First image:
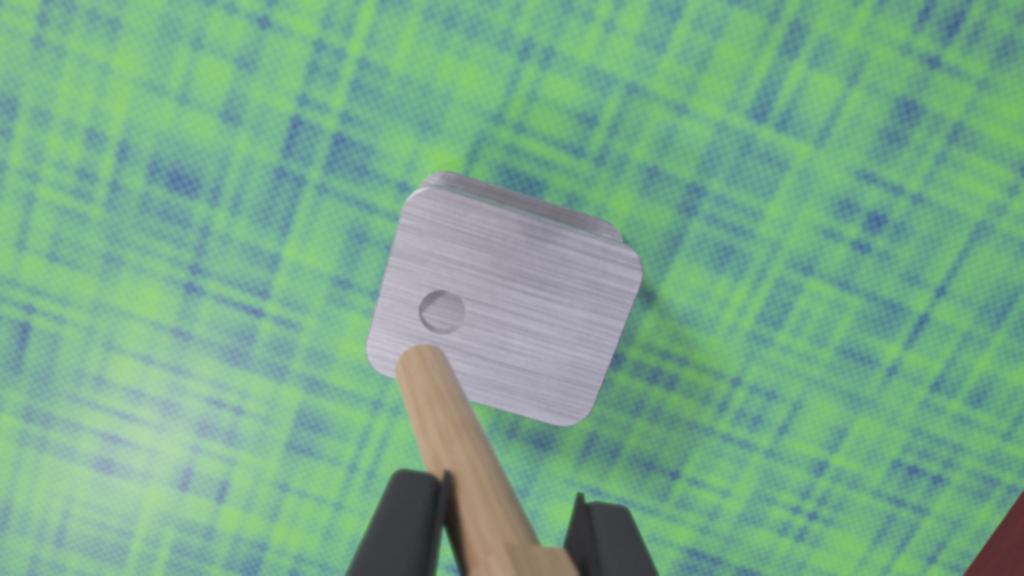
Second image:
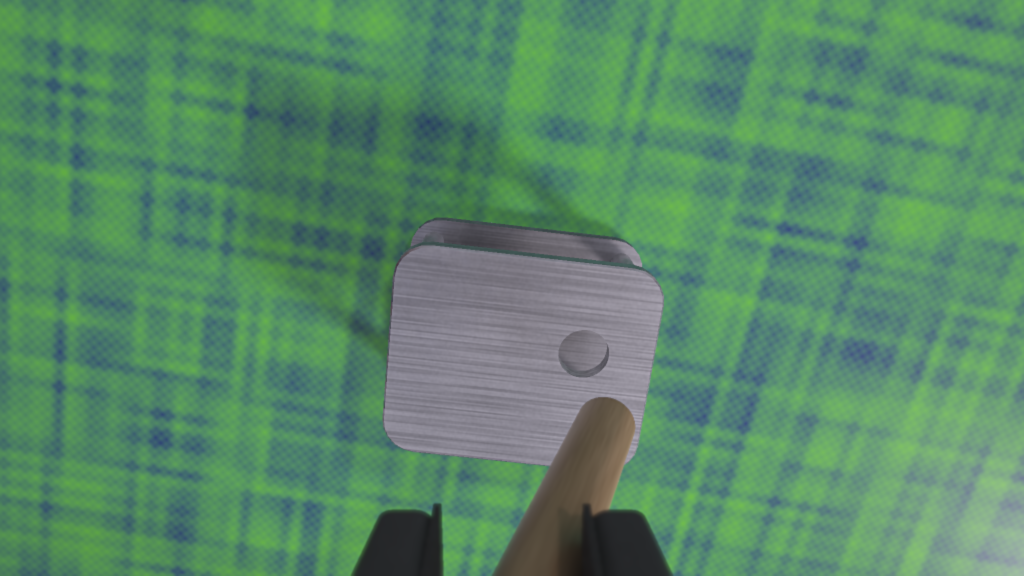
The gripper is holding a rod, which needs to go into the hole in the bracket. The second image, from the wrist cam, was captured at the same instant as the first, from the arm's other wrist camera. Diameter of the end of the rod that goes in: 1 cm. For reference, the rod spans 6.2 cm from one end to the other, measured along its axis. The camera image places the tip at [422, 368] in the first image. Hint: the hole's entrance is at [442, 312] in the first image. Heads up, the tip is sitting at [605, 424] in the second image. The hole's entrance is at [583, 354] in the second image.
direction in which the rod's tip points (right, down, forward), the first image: [-0.29, -0.33, 0.90]
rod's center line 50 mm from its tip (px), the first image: [501, 561]
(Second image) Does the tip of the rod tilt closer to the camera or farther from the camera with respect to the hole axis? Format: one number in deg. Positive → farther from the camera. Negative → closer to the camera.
+5
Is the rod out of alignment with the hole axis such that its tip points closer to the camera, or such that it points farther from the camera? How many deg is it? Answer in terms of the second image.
farther, 5°
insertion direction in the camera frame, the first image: [0.00, -0.28, 0.96]
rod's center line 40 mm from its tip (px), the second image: [544, 567]
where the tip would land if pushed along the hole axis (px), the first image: [439, 312]
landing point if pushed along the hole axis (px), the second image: [587, 353]
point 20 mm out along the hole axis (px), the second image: [593, 393]
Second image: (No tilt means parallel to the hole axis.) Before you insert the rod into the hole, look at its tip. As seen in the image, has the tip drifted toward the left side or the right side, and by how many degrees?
The right side, 17 degrees
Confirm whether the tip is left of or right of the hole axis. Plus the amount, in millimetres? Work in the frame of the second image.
right, 1 mm
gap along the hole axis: 32 mm
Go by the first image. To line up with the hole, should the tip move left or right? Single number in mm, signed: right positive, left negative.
+1
